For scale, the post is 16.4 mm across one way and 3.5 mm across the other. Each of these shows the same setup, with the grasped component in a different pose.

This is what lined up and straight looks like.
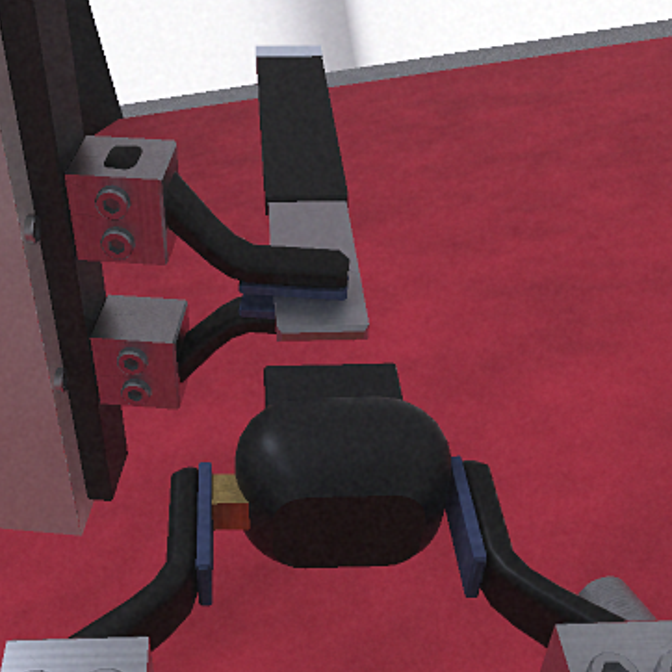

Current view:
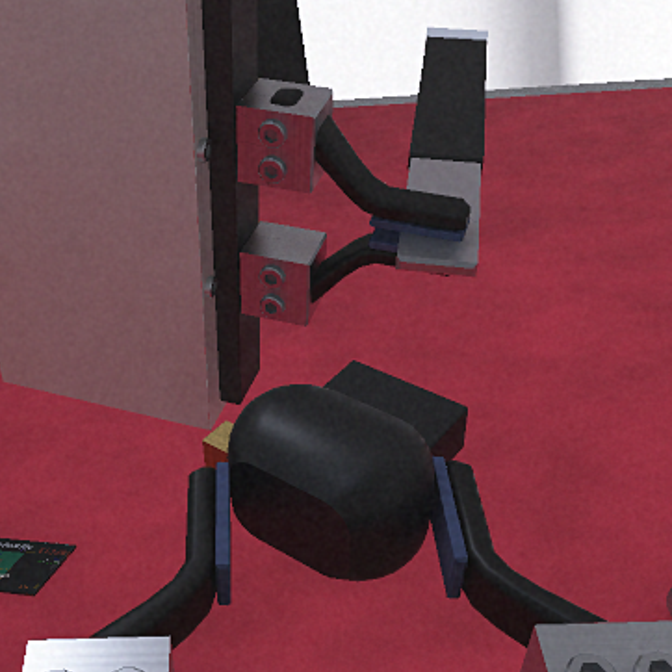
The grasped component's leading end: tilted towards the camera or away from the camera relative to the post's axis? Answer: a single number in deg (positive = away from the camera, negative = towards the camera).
+1.2
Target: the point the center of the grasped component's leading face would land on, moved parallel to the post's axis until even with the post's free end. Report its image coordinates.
[424, 246]

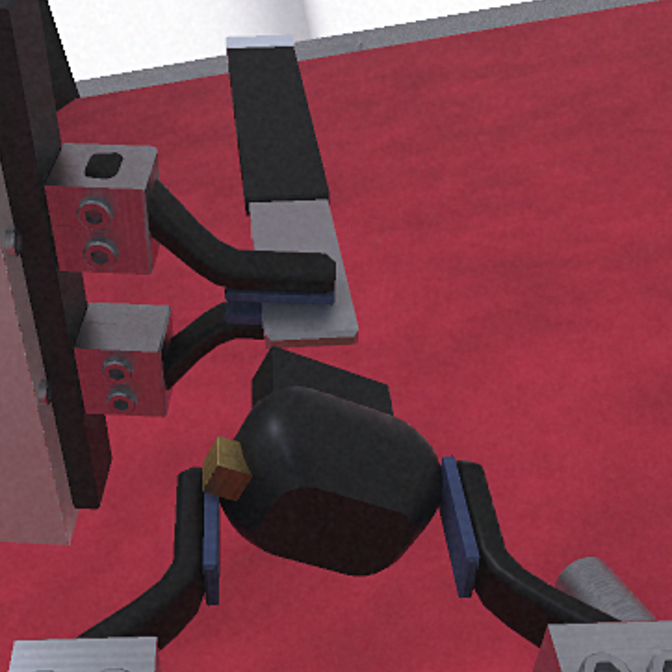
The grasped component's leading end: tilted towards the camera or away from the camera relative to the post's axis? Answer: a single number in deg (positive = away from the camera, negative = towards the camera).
+1.6
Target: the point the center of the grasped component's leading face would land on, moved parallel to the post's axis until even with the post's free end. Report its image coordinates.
[312, 342]

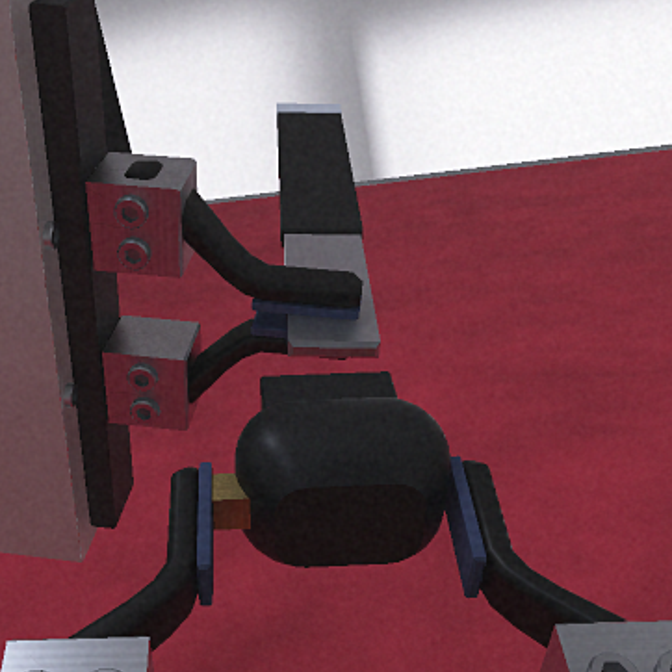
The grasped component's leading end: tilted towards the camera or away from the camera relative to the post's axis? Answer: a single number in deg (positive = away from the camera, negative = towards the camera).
-0.4
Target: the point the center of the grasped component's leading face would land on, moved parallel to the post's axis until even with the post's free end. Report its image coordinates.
[321, 358]

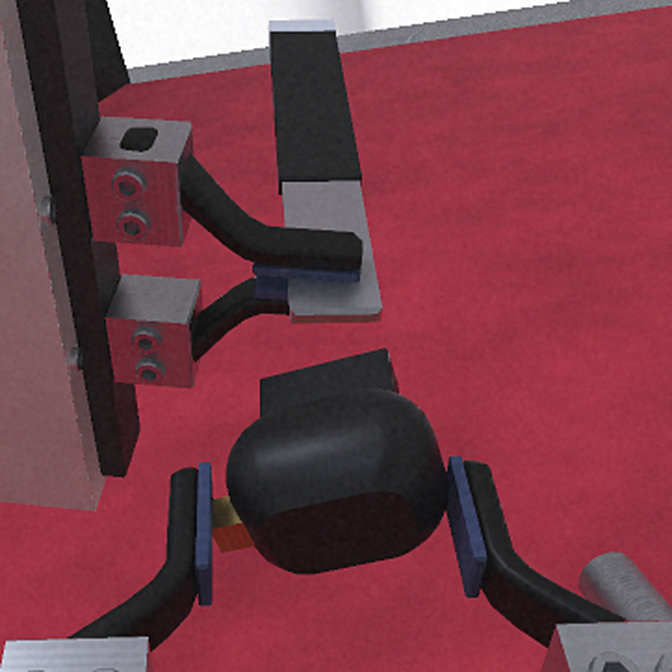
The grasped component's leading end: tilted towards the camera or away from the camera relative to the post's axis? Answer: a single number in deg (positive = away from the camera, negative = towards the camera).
+0.5
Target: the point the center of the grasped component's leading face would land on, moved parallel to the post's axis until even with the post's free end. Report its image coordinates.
[322, 320]

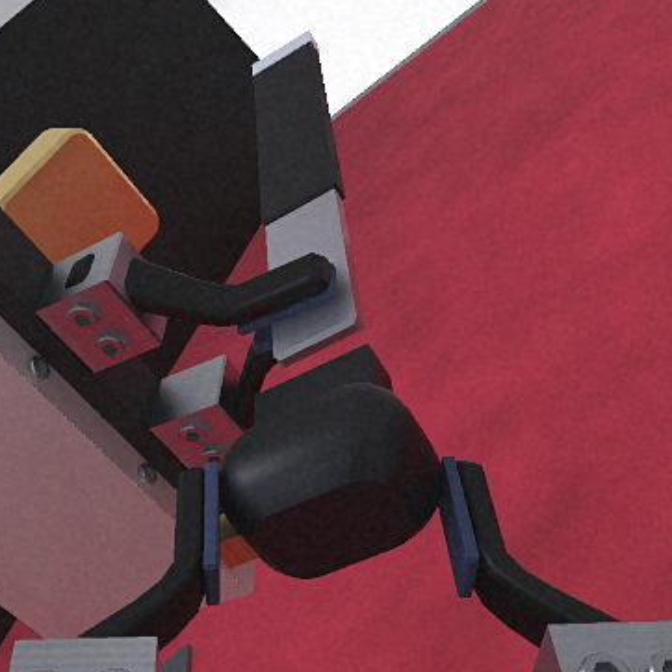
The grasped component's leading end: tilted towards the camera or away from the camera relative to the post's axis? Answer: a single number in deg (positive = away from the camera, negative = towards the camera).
+1.8
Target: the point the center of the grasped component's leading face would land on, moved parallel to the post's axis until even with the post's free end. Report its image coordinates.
[318, 356]

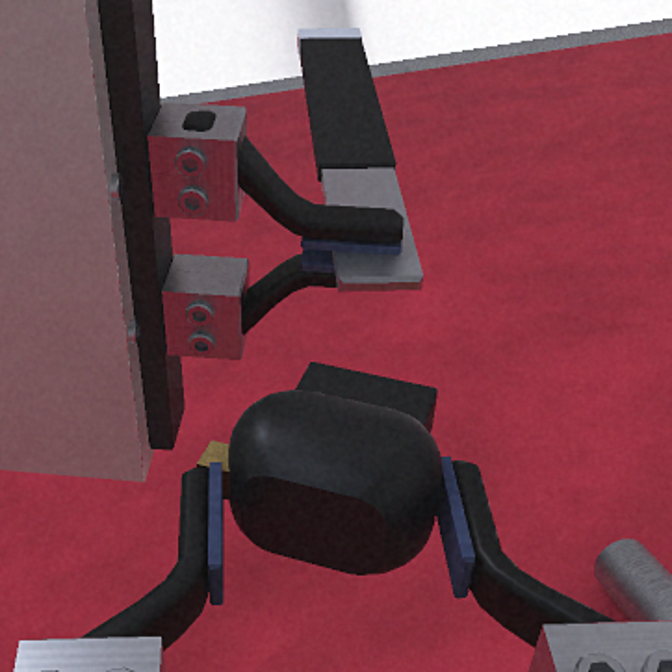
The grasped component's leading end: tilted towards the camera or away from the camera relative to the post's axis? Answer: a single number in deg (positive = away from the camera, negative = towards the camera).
+8.6
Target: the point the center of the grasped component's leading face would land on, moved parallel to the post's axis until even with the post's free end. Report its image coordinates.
[351, 283]

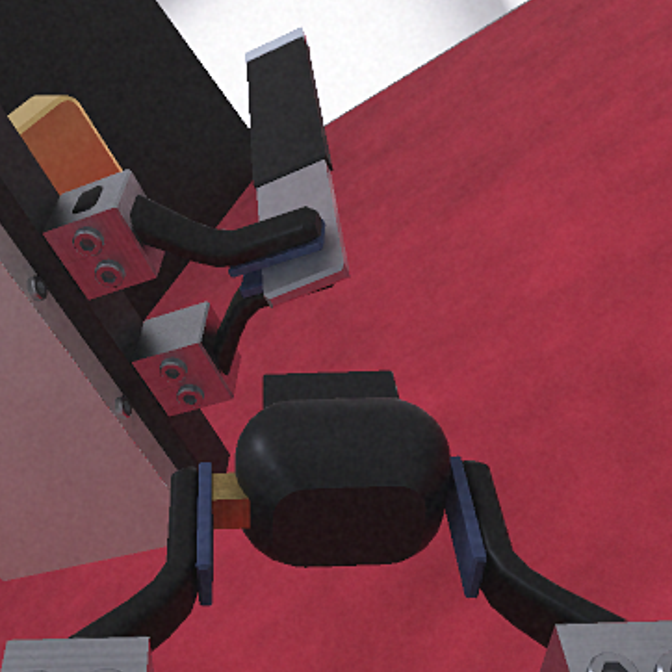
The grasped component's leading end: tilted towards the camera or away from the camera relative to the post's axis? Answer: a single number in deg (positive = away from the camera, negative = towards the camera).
+3.2
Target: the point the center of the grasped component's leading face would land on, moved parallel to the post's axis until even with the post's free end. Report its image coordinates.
[314, 303]
